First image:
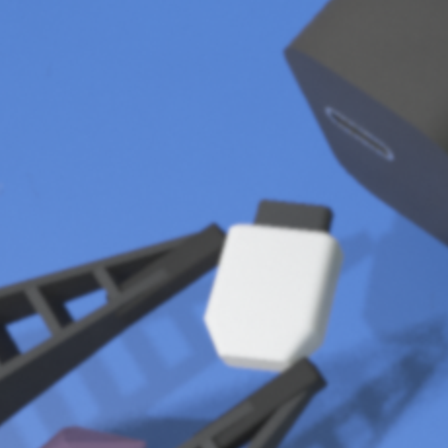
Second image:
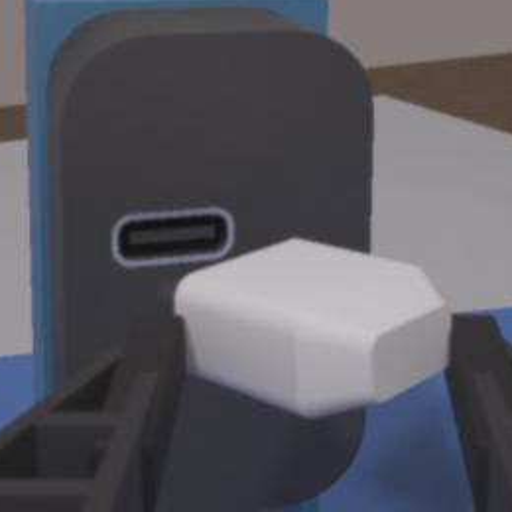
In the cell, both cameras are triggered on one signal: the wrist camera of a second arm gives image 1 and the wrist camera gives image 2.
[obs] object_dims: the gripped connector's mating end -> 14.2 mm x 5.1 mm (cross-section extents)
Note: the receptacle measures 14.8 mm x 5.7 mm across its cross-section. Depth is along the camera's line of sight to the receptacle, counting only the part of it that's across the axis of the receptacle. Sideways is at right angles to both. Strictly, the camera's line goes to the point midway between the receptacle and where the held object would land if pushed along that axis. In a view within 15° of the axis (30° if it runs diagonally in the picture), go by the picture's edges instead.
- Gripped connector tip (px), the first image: (297, 207)
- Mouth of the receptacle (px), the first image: (359, 133)
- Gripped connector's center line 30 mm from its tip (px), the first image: (258, 357)
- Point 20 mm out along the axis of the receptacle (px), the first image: (291, 212)
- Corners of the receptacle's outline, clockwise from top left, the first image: (327, 107), (387, 148), (391, 159), (333, 120)
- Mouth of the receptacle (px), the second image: (173, 236)
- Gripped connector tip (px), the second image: (203, 290)
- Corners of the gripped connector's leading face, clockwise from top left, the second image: (153, 285), (246, 253), (249, 294), (156, 329)
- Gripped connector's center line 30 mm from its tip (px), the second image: (403, 349)
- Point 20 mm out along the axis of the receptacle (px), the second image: (205, 293)
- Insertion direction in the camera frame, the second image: [-0.31, -0.16, 0.94]
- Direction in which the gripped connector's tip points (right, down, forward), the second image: [-0.72, -0.03, 0.69]
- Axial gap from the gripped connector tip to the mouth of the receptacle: 18.6 mm
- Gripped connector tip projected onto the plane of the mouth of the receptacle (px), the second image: (174, 237)
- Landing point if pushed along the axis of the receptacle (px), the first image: (360, 134)

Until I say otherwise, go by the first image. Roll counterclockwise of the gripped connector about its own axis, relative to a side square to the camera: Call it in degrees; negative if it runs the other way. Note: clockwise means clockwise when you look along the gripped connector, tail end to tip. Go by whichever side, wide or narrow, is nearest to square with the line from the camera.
+18

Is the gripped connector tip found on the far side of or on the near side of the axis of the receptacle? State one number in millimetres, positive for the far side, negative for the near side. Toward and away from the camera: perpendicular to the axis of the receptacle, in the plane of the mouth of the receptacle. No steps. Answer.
+0.1

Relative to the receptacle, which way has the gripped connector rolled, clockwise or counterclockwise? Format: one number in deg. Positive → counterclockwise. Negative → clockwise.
+1

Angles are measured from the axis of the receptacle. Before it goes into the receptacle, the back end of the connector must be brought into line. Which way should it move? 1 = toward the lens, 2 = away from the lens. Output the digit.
2

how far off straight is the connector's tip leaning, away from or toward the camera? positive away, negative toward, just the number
+17°

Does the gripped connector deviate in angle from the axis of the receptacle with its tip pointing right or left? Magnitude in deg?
Left, 24°

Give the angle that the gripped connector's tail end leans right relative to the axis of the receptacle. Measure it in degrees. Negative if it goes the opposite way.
+24
